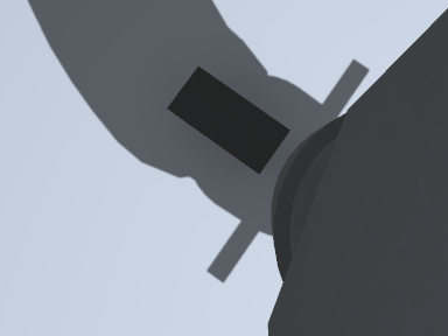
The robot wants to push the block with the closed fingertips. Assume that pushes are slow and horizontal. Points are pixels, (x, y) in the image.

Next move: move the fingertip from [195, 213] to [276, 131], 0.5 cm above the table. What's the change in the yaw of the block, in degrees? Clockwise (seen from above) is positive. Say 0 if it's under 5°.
-56
